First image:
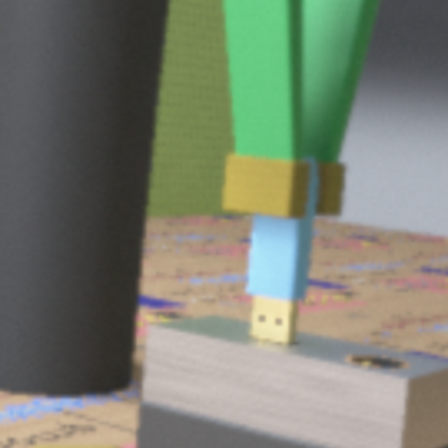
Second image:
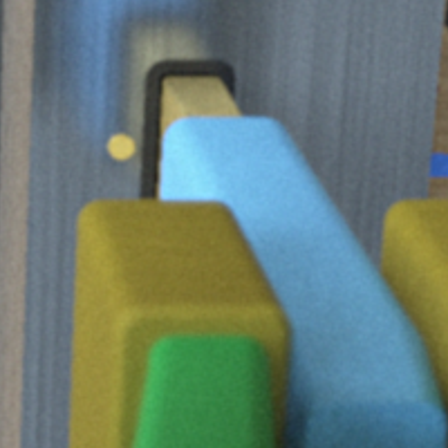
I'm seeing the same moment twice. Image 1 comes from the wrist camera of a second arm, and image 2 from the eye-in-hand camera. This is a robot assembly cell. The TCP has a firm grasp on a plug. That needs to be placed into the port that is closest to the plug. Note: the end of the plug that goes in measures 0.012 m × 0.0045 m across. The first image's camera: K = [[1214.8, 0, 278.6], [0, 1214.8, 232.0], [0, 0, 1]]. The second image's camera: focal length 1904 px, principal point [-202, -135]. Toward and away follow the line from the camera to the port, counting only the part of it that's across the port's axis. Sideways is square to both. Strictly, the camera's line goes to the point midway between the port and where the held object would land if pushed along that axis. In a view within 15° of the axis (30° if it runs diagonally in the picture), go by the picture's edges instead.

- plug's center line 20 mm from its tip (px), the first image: [279, 267]
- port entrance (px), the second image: [186, 146]
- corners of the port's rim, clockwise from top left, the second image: [159, 73], [221, 73], [213, 217], [152, 217]
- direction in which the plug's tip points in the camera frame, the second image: [0.00, -0.25, 0.97]
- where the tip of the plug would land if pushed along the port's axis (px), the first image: [272, 340]
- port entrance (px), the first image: [272, 340]
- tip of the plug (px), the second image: [187, 146]
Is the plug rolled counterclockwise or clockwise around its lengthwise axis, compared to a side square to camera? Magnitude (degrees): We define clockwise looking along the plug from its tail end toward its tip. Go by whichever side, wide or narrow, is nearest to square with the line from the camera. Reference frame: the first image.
Can't tell exactly from this view: somewhere between 49° clockwise and 13° clockwise. I'd look again from closer, or from another side.
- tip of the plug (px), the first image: [272, 339]
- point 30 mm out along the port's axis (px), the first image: [283, 231]
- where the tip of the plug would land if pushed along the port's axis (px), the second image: [187, 145]
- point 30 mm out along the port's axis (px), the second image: [278, 326]
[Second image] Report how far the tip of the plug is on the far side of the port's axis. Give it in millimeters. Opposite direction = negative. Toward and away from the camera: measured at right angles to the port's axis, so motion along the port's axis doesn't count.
0.0
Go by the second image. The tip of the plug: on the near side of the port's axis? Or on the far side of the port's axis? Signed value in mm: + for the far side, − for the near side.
0.0
